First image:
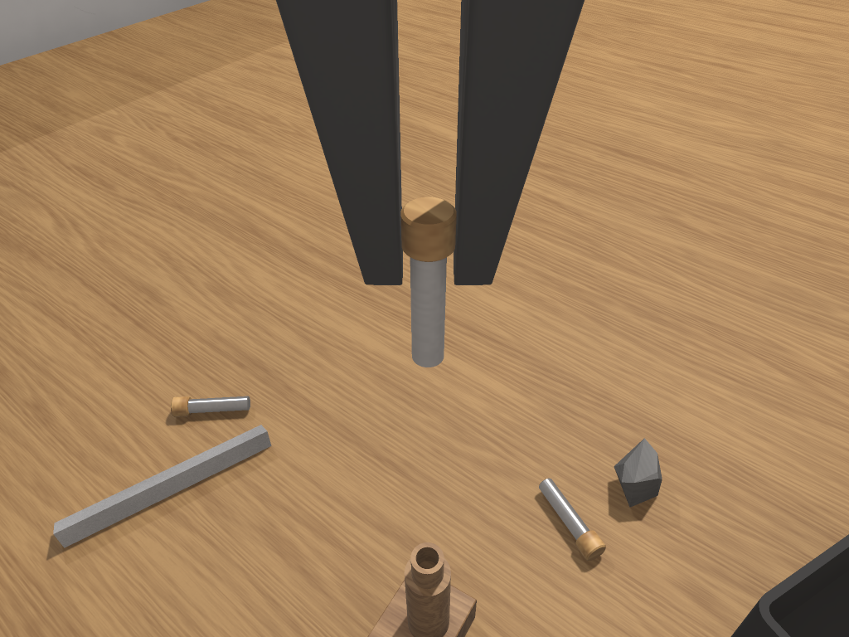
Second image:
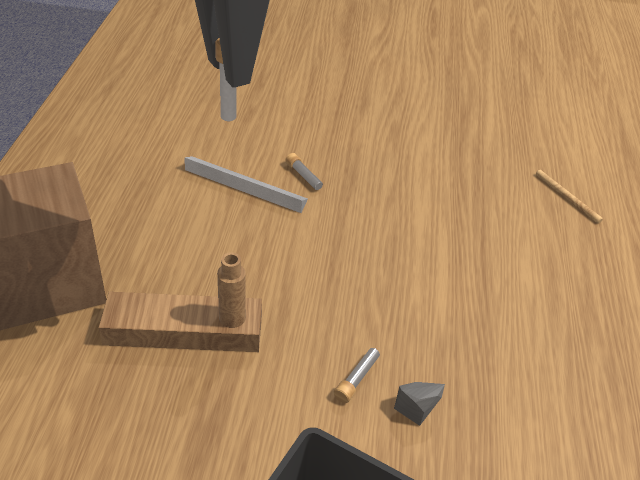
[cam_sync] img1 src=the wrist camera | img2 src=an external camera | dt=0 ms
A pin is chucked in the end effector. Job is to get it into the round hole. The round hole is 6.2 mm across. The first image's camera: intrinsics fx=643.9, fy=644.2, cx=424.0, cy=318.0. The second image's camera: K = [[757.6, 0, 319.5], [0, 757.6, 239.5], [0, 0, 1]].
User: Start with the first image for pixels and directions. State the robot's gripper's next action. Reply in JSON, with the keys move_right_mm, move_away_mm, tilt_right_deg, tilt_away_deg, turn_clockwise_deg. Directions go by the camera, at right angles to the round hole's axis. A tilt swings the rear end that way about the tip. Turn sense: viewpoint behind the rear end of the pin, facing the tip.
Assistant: {"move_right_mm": -0.9, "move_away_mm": 0.0, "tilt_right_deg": -1, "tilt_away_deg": 0, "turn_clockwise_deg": 0}
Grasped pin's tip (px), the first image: (427, 357)
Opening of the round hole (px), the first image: (427, 557)
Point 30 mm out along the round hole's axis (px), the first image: (426, 496)
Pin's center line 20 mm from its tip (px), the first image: (428, 272)
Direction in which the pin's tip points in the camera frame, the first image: [0.00, 0.74, 0.67]
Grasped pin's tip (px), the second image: (228, 117)
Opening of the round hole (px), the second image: (231, 259)
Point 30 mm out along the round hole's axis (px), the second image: (229, 209)
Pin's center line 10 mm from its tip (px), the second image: (228, 95)
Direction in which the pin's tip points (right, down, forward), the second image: [-0.07, 0.72, 0.69]
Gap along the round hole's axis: 77.6 mm
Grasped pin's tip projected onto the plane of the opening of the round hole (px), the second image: (231, 260)
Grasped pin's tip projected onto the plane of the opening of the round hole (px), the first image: (430, 558)
